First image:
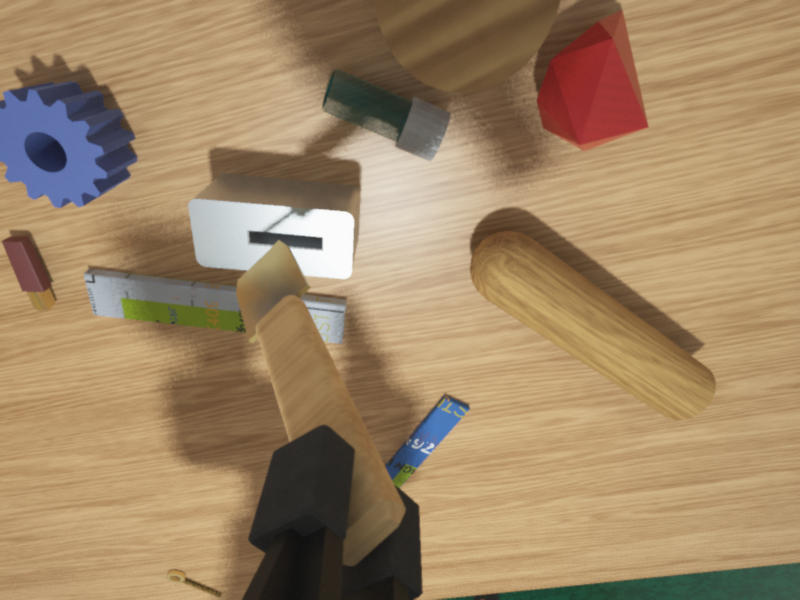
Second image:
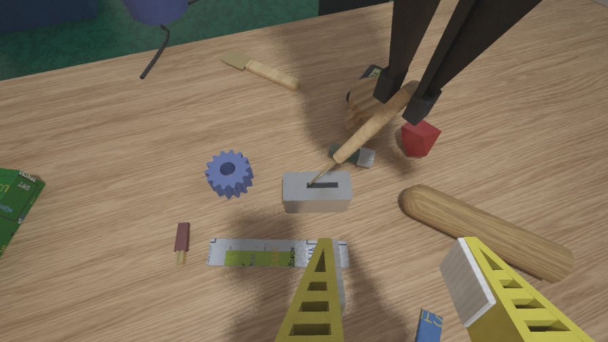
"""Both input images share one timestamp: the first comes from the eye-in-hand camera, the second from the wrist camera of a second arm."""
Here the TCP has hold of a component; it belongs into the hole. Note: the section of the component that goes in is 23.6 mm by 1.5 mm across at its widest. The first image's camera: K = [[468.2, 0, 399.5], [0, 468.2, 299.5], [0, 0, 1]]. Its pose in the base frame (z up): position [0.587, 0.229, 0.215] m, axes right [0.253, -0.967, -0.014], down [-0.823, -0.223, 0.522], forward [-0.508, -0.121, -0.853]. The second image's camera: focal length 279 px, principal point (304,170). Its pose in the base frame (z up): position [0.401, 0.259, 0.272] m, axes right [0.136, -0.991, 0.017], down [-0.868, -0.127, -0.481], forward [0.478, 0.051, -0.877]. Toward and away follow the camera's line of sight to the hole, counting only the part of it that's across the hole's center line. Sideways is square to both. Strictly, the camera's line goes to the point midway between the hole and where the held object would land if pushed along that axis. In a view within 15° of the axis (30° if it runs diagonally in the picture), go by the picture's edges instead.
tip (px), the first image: (259,260)
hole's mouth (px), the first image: (285,240)
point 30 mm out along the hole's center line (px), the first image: (264,280)
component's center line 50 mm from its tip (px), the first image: (291,343)
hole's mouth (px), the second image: (322,185)
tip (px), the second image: (317,178)
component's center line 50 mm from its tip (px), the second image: (351,146)
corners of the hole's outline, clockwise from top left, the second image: (306,182), (338,182), (338,187), (307,187)
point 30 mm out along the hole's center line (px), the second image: (325,167)
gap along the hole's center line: 1.49 cm
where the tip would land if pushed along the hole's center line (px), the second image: (316,186)
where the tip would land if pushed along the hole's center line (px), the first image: (269,242)
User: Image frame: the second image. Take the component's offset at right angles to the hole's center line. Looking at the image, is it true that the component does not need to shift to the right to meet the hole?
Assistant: No
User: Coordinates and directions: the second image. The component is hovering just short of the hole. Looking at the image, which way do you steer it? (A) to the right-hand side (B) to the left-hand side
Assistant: A
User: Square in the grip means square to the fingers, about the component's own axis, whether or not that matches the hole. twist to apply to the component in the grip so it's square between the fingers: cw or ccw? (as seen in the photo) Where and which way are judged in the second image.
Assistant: cw
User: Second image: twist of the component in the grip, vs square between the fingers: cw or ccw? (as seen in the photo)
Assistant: ccw
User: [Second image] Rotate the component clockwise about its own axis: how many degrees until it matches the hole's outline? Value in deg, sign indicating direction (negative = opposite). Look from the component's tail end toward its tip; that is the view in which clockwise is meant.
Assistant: 43
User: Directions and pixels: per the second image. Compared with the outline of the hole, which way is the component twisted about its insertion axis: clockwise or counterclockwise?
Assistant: It's twisted counterclockwise.
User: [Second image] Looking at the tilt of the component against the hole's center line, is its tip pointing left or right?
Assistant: left
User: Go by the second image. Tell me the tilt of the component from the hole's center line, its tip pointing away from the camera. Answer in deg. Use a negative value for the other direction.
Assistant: -6
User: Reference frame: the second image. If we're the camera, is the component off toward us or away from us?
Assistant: toward us
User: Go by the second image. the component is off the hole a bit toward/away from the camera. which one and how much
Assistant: toward, 2.4 mm
